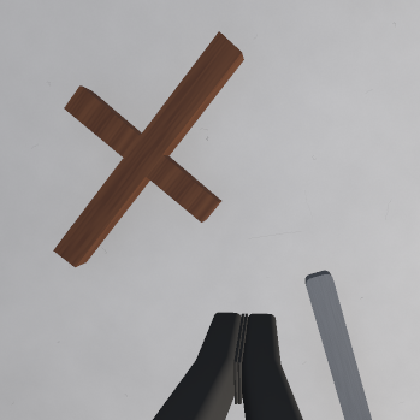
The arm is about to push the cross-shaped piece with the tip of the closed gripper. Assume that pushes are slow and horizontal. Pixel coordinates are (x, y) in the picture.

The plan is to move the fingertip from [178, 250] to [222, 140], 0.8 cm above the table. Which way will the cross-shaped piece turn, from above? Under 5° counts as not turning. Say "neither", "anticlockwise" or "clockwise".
anticlockwise
